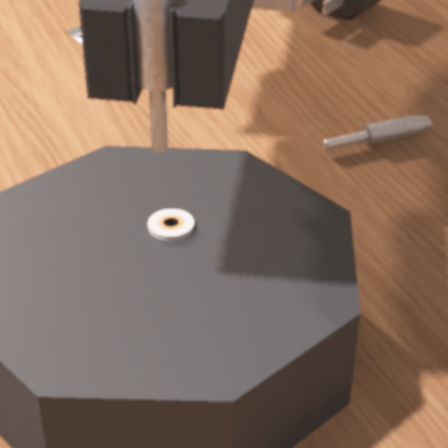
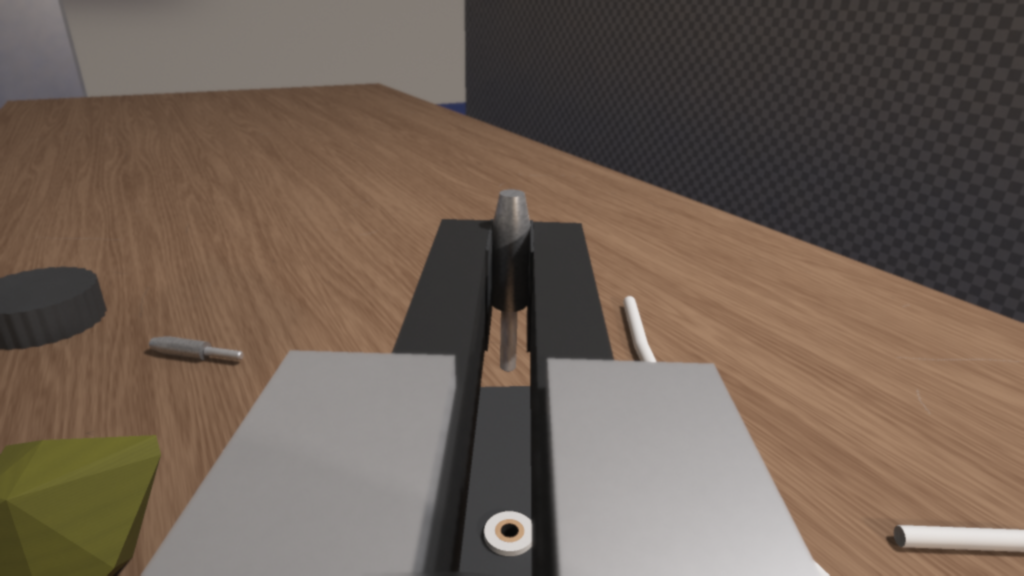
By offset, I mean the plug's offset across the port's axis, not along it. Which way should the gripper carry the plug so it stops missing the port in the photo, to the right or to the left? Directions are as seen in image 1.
It should carry it to the right.

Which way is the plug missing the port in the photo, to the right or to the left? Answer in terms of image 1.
It's missing it to the left.

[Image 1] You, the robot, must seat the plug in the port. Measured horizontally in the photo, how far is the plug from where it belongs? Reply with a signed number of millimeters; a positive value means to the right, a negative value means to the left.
-2.1 mm

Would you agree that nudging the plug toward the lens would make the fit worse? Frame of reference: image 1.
Yes

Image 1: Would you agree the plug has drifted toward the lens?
Yes

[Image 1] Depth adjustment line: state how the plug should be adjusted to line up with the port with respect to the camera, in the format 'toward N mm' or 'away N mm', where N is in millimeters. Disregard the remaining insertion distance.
away 18.1 mm
